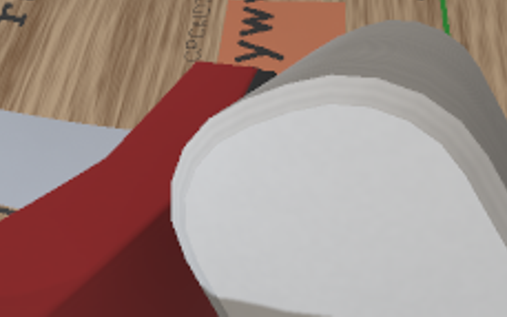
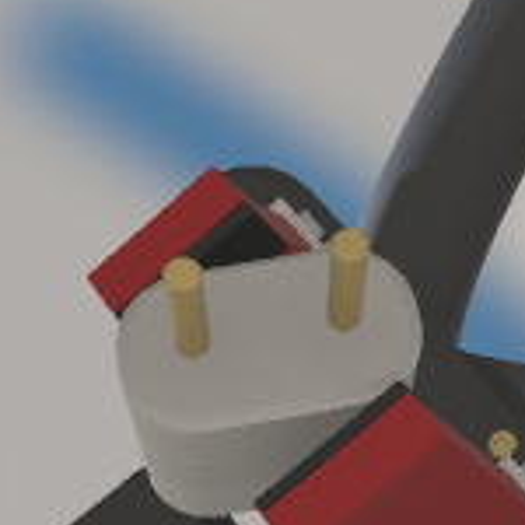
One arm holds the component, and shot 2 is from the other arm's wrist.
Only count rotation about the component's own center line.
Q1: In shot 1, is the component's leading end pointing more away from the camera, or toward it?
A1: Away
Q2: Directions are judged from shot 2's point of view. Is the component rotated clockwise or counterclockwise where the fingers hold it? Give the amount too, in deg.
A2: Clockwise, 26 deg
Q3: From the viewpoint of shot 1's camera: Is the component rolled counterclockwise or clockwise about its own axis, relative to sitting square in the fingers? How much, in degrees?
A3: Counterclockwise, 26 deg
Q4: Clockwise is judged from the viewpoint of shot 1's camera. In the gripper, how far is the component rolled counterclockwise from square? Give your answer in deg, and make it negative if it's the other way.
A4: 26
